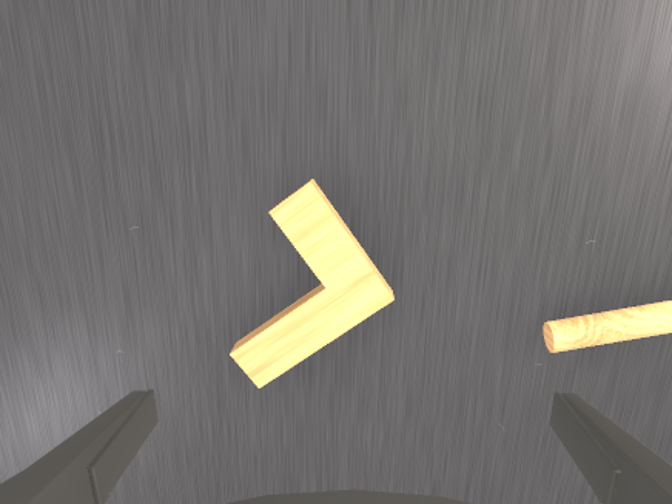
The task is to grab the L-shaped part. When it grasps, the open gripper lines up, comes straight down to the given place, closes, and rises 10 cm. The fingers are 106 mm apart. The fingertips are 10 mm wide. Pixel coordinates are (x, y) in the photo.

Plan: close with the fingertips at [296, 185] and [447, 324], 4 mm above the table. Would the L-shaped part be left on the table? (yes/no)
yes
